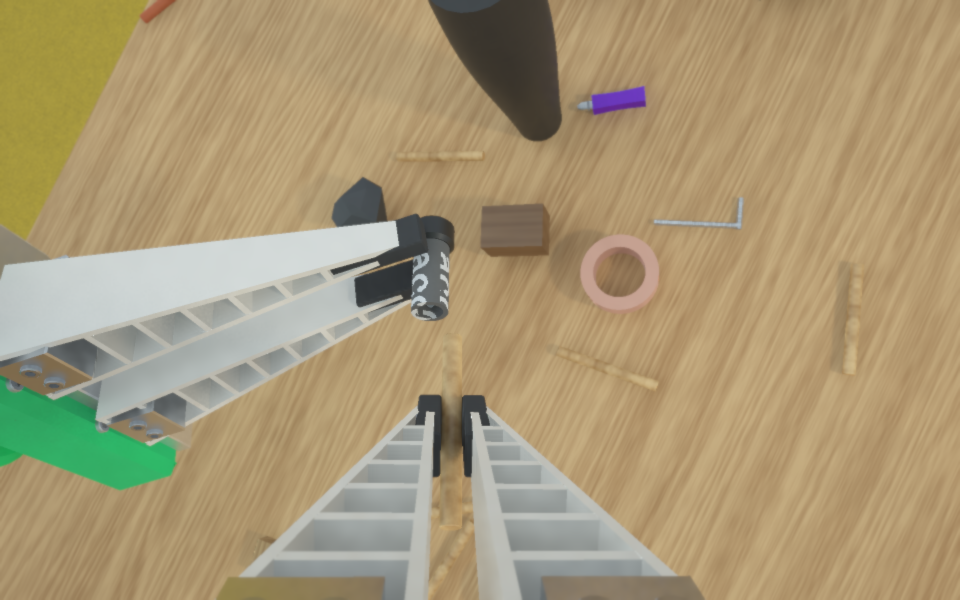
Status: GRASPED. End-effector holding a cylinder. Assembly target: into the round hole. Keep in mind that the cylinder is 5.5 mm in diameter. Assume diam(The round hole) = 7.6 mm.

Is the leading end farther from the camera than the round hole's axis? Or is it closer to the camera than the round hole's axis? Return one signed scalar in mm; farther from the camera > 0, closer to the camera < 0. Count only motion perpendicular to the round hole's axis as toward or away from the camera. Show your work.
Leading end at [452, 337], round hole at [429, 311]
Gap along the axis ≈ 4.9 mm
Pushed straight in, it lands at [452, 322]
Its miss has a component of 9.9 px farther from the camera
Scale that way ≈ 1.79 px/mm
Offset = 9.9 / 1.79 = 5.5 mm
Answer: 5.5

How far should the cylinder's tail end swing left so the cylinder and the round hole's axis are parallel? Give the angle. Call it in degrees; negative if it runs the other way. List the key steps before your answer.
Leading end at [452, 337]
50 mm back along its center line: [450, 517]
If it were straight, that would be at [450, 517]
The difference has a component of 0.0 px left
At about 4.11 px/mm, that's 0.0 / 4.11 = 0.0 mm
Its tail end leans asin(0.0 / 50) = 0° that way
Answer: 0
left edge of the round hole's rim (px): [416, 311]
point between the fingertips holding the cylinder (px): [451, 413]
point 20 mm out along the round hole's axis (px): [427, 376]
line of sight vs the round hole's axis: 59°
